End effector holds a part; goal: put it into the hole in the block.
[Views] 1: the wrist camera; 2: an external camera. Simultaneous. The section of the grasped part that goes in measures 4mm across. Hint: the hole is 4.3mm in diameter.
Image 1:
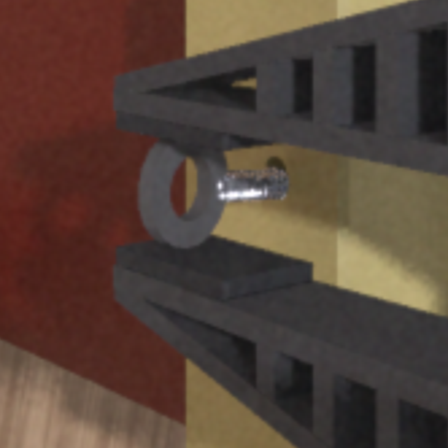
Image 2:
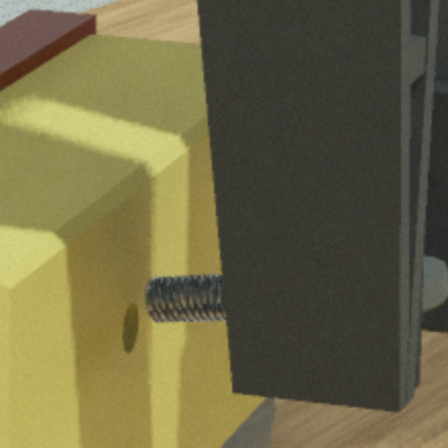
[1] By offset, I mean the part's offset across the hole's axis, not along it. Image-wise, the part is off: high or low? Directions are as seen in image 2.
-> High
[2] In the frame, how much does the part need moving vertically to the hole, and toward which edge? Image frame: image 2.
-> 2.5 mm, toward the bottom edge
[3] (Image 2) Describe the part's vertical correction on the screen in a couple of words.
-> Move it down
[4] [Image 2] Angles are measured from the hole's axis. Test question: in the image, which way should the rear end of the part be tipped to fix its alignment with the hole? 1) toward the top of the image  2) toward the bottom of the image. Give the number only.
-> 2
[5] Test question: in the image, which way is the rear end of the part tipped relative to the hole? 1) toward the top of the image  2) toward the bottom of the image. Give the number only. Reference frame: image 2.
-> 1
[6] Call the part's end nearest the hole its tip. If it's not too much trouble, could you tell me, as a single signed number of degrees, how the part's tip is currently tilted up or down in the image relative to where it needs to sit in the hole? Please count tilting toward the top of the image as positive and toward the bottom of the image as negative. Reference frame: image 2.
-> -7°
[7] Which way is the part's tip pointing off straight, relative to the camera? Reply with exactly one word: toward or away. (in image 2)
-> away
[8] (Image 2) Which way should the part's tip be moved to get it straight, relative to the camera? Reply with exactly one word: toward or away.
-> toward
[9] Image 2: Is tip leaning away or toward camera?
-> away
